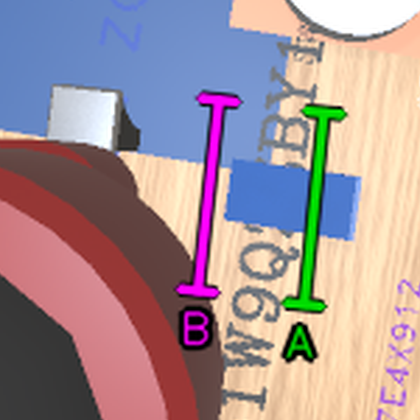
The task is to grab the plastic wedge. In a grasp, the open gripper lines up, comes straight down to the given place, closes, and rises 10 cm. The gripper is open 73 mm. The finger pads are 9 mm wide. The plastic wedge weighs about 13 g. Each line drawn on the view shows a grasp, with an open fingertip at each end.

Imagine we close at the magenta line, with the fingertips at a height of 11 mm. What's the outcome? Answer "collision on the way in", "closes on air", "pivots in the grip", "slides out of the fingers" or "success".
closes on air
